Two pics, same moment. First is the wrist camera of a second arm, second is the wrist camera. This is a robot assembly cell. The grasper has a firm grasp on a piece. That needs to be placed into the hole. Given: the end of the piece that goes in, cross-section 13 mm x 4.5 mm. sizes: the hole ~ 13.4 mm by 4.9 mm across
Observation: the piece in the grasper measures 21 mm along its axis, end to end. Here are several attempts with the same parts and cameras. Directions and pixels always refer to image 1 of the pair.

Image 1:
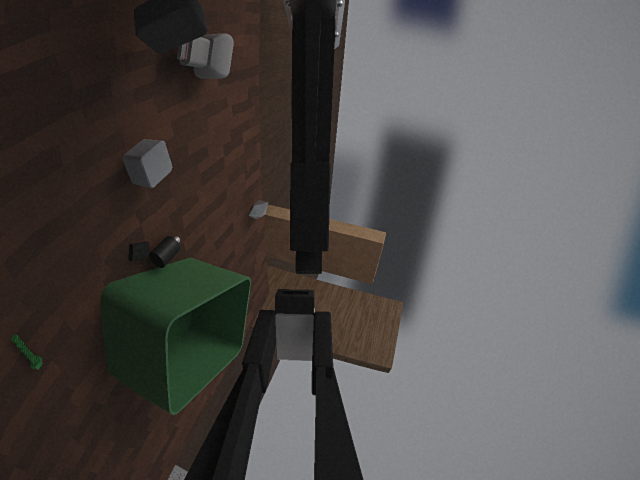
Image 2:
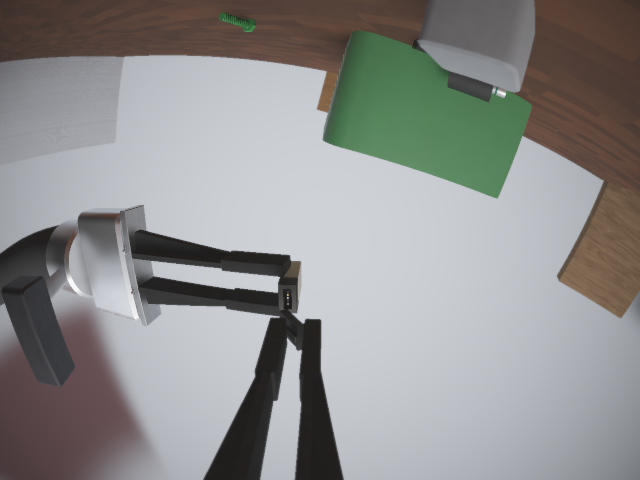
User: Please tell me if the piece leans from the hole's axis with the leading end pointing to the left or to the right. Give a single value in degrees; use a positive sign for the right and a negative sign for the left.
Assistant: -1
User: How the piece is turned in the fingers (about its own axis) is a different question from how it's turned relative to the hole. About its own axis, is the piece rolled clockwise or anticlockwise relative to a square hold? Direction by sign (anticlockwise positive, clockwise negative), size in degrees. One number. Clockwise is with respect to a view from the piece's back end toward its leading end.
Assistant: 0
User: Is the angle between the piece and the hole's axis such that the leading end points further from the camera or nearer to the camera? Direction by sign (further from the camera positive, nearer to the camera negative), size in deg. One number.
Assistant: -33
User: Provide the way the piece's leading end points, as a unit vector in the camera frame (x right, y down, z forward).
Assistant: [0.01, 0.92, -0.39]

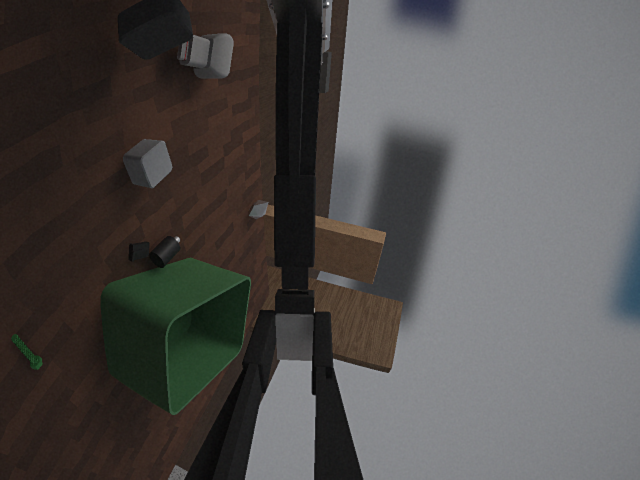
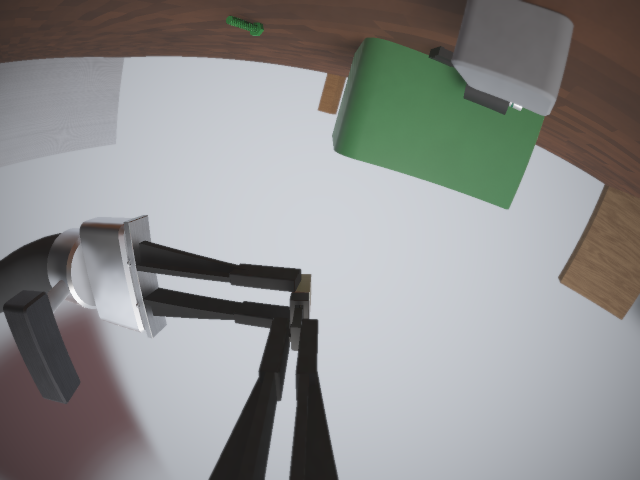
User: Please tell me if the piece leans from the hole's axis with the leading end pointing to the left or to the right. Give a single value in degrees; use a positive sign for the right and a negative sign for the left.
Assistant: 0
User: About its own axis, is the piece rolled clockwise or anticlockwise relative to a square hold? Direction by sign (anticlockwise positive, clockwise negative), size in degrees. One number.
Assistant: 0
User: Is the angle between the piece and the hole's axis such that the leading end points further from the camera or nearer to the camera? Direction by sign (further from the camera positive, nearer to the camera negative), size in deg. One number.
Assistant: 0
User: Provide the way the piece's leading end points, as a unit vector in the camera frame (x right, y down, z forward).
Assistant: [-0.02, 0.98, 0.17]
